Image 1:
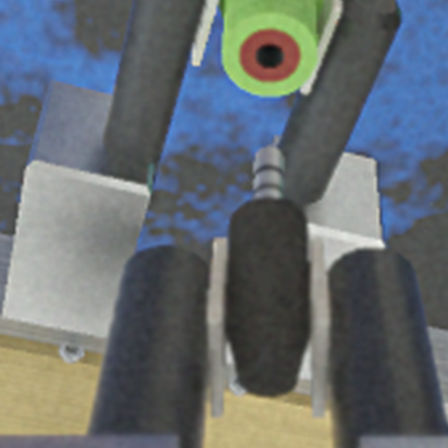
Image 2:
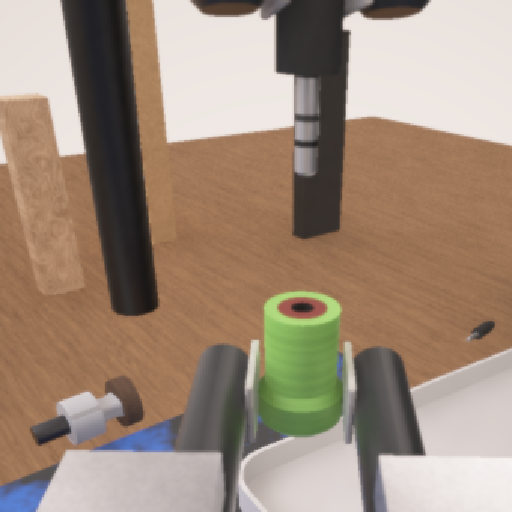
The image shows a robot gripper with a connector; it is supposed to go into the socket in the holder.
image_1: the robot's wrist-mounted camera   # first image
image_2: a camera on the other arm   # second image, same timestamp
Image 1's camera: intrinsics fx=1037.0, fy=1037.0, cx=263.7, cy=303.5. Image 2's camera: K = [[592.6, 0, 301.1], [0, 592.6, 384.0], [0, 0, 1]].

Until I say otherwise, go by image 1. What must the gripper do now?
It's lined up and straight, so push it straight in.
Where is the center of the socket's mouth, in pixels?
[269, 56]
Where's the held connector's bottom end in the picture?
[268, 155]
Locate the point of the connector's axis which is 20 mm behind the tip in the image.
[268, 262]
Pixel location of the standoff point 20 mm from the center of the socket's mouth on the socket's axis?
[268, 140]
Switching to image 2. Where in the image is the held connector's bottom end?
[305, 174]
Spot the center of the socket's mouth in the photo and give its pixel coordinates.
[302, 307]
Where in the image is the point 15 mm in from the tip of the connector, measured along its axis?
[308, 64]
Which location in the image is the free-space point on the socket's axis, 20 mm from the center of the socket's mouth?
[304, 193]
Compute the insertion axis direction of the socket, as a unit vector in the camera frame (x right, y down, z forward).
[-0.02, 0.84, 0.55]
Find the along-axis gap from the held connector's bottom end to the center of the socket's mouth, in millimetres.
23.0
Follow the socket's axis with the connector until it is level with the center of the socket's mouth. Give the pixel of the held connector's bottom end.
[302, 307]
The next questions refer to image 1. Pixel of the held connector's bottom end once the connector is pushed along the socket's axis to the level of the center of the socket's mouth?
[270, 56]
